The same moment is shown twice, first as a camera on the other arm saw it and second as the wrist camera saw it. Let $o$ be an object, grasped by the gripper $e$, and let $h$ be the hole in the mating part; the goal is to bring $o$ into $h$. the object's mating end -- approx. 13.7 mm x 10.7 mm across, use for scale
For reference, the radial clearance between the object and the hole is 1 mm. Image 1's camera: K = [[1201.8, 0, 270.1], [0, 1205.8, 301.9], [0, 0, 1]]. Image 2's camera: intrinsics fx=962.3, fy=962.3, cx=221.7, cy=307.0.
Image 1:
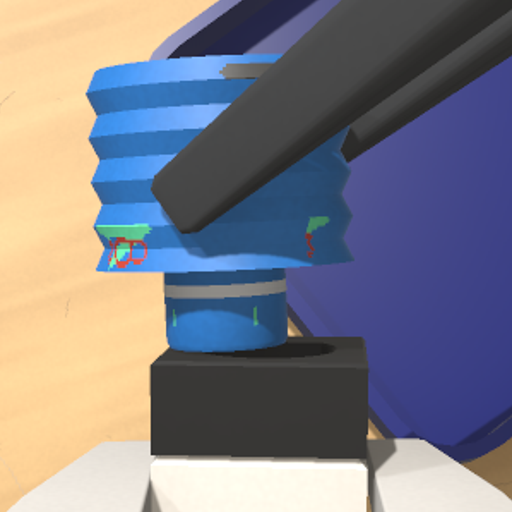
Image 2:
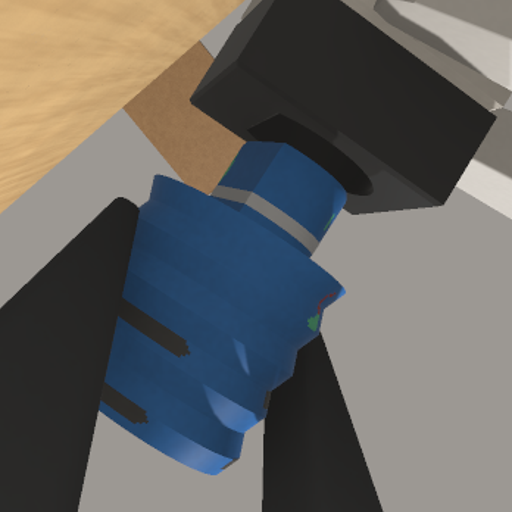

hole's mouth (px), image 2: (302, 150)
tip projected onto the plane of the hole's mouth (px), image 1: (227, 348)
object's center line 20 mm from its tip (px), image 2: (188, 324)
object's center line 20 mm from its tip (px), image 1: (219, 164)
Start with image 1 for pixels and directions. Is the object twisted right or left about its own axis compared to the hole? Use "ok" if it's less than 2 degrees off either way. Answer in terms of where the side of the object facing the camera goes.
left
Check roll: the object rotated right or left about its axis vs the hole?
left
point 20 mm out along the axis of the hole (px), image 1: (267, 169)
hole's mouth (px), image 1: (266, 347)
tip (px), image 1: (227, 344)
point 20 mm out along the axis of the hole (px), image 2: (196, 322)
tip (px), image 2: (293, 162)
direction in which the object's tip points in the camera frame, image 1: [0.04, 1.00, 0.09]
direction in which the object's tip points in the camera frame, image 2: [0.54, -0.84, 0.02]
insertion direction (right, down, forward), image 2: [0.53, -0.85, 0.06]
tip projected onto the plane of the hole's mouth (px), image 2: (295, 158)
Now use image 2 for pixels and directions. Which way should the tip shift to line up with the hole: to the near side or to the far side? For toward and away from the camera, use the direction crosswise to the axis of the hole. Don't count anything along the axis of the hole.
near side
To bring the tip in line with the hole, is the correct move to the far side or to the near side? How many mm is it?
4.3 mm to the near side
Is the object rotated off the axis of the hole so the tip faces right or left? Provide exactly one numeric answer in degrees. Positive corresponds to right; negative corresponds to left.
1
